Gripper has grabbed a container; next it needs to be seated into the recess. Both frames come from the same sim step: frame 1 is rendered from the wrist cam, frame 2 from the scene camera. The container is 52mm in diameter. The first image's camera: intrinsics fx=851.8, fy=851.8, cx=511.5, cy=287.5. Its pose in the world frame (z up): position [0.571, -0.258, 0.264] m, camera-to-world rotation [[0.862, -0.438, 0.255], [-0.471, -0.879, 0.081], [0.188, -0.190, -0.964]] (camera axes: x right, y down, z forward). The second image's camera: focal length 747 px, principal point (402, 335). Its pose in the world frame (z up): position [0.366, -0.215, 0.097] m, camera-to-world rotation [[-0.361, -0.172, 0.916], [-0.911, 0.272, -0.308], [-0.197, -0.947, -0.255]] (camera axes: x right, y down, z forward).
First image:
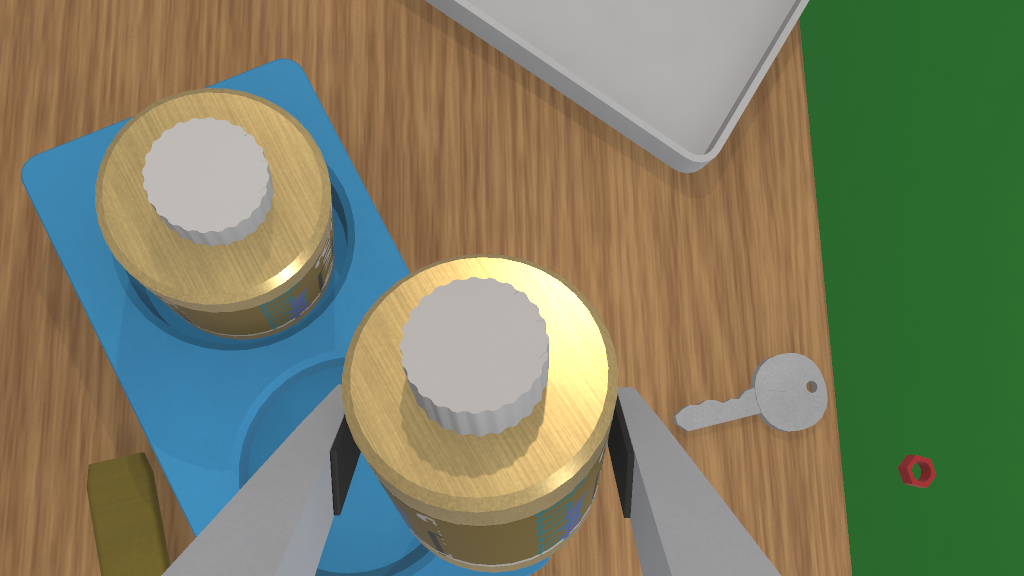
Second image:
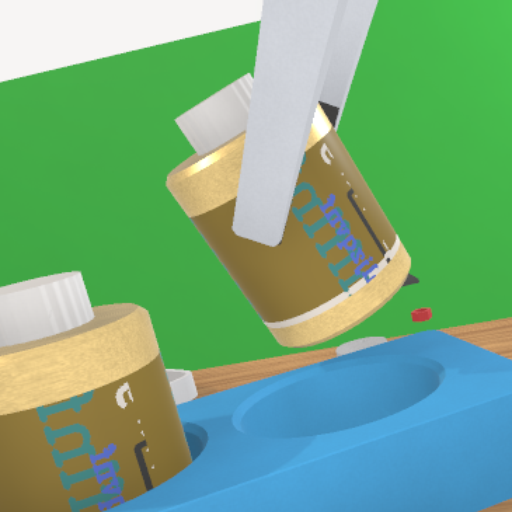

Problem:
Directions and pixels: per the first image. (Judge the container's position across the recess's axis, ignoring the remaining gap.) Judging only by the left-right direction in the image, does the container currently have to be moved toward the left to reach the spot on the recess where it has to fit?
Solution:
Yes
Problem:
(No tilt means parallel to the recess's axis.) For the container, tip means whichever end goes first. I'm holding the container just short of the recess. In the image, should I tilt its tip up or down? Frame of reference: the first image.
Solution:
Up
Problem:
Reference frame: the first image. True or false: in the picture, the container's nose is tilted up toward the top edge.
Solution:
False
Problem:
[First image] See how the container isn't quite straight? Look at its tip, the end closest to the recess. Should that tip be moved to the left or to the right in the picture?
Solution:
Left
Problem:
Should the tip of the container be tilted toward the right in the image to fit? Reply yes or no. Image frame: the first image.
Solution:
no
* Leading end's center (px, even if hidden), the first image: (495, 466)
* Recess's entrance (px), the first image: (355, 467)
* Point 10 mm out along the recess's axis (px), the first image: (355, 468)
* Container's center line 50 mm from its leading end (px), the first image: (483, 395)
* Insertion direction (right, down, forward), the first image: [-0.19, 0.19, 0.96]
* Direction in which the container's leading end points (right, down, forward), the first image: [0.03, 0.47, 0.88]
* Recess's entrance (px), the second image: (339, 391)
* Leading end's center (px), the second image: (346, 302)
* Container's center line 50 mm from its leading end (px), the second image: (261, 172)
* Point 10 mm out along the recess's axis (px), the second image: (331, 359)
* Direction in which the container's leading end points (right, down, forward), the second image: [0.49, 0.78, 0.39]
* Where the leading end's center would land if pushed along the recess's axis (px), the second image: (358, 355)
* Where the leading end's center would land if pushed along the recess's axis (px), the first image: (483, 465)
